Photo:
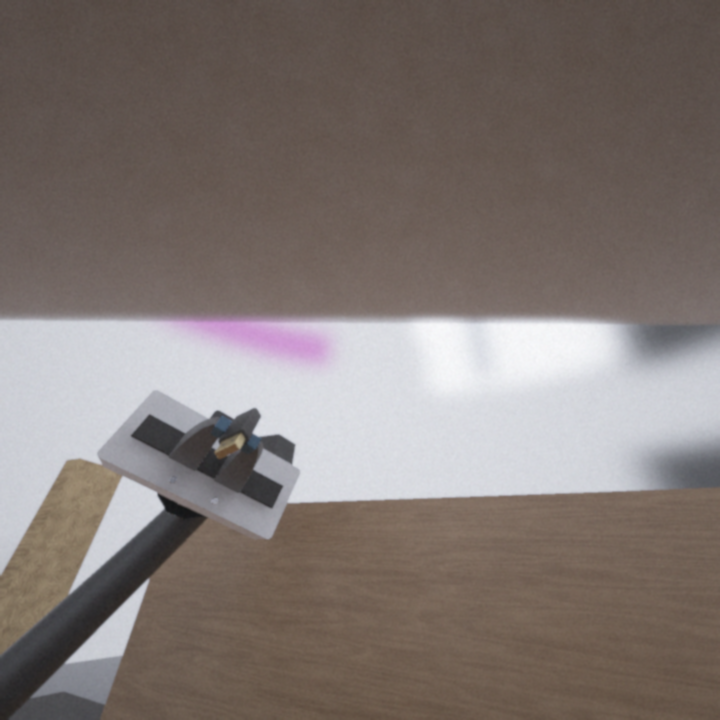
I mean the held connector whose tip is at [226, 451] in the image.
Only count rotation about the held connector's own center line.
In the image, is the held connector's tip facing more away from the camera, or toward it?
Toward
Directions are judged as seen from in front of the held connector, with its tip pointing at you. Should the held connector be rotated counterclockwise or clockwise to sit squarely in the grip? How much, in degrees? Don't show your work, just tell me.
Counterclockwise, 30 deg
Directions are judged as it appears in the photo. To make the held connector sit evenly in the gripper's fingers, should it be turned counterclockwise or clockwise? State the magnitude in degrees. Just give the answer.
Counterclockwise, 30 deg
